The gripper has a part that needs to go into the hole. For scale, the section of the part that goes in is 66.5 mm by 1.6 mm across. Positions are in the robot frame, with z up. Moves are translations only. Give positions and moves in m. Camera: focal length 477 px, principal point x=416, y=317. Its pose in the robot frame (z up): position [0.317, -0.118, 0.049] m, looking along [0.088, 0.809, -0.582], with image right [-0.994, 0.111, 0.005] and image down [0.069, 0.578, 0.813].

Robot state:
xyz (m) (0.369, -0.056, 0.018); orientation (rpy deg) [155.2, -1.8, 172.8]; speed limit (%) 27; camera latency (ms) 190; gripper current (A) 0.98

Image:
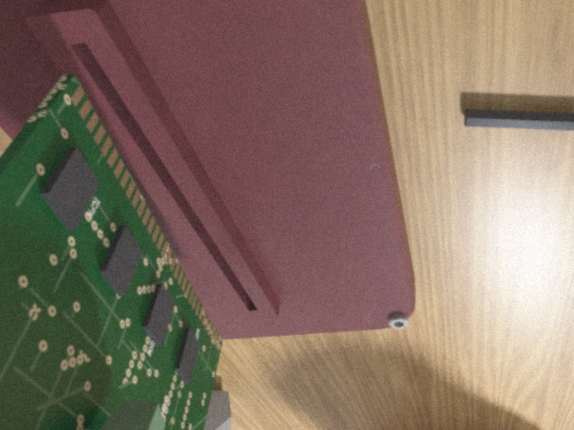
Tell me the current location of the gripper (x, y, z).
(0.369, -0.056, 0.018)
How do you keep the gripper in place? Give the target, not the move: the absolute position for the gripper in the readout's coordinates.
(0.369, -0.056, 0.018)
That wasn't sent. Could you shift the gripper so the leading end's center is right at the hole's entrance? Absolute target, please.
(0.367, -0.056, 0.009)
